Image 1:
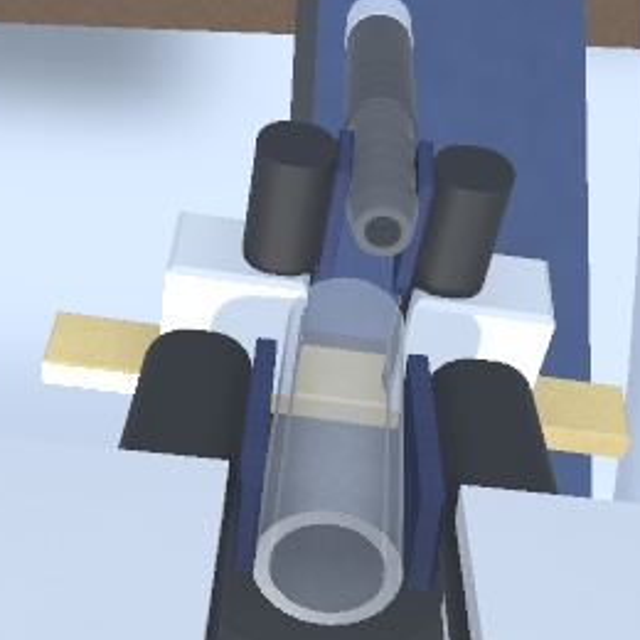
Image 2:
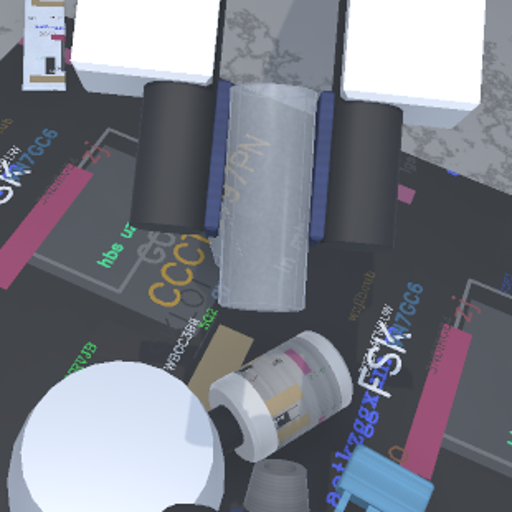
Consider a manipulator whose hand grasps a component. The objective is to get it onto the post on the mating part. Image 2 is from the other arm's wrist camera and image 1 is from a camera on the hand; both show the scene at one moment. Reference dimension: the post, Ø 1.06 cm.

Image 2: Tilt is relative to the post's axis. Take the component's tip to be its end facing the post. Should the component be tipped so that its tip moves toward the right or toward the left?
Its tip should move toward the left.
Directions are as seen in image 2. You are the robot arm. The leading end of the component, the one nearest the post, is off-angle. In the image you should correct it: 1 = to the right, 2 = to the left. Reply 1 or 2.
2
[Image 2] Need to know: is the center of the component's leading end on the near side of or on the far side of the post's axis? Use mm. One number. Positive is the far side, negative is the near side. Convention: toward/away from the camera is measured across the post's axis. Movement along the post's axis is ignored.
3.4
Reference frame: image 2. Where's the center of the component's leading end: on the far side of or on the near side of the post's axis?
Far side
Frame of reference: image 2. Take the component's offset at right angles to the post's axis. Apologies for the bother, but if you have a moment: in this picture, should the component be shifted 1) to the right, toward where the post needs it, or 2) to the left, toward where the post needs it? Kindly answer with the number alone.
1
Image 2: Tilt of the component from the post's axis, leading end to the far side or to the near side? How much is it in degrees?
Near side, 1°
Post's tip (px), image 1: (383, 232)
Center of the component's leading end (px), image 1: (345, 325)
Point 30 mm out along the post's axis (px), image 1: (386, 385)
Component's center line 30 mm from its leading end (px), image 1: (330, 526)
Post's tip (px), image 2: (280, 467)
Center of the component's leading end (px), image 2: (261, 306)
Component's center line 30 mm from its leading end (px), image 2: (271, 121)
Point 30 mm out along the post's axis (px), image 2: (298, 280)
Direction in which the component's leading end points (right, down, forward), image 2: [-0.06, 1.00, 0.02]
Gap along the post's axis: 24.8 mm
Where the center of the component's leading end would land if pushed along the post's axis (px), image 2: (246, 457)
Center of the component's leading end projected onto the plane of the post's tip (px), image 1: (348, 205)
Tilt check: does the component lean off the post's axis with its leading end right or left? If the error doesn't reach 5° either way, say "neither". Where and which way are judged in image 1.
neither
